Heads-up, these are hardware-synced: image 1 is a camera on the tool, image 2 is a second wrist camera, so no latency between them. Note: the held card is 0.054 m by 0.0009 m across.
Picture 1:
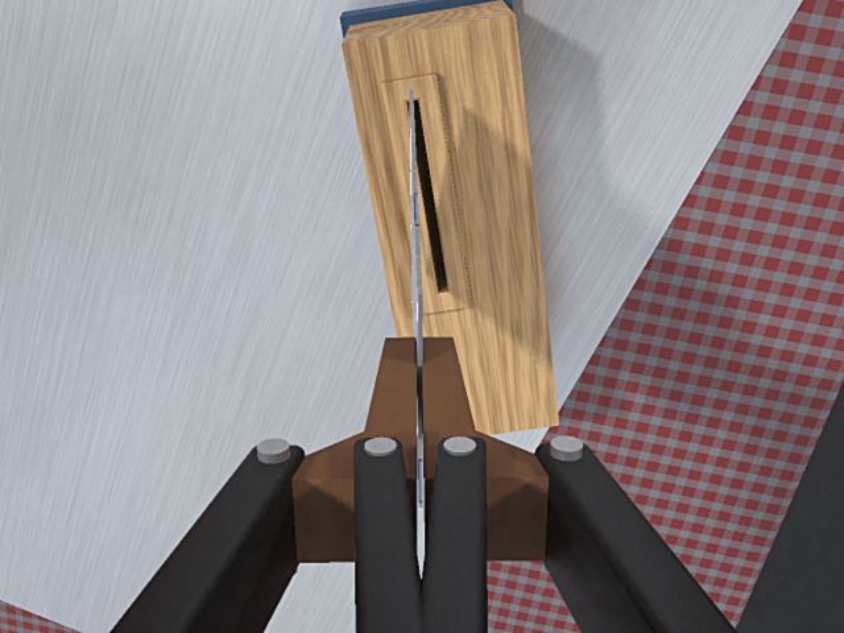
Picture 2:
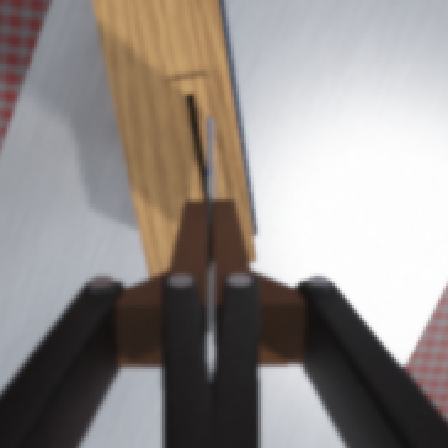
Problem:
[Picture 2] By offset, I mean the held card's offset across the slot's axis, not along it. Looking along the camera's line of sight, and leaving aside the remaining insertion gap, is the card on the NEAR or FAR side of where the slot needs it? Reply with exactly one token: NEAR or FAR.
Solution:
FAR

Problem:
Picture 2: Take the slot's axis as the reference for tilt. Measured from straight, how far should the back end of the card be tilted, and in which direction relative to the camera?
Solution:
12°, away from the camera

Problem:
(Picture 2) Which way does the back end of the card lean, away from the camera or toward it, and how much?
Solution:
Toward the camera, 12 degrees.

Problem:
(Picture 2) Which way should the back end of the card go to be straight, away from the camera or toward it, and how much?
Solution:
Away from the camera, 12 degrees.

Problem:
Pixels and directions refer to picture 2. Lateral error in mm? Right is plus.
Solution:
4.8 mm

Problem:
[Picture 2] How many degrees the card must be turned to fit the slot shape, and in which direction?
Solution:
9° counterclockwise
